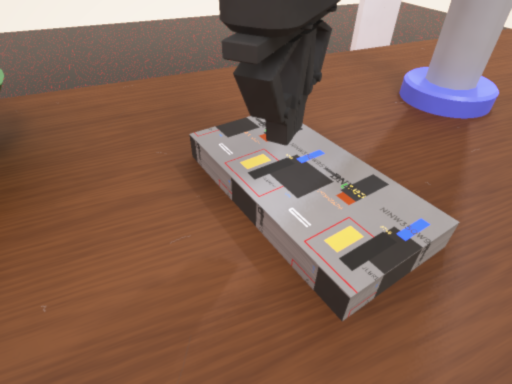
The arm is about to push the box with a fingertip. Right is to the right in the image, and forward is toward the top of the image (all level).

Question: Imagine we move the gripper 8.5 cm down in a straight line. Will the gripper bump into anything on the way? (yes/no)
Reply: yes
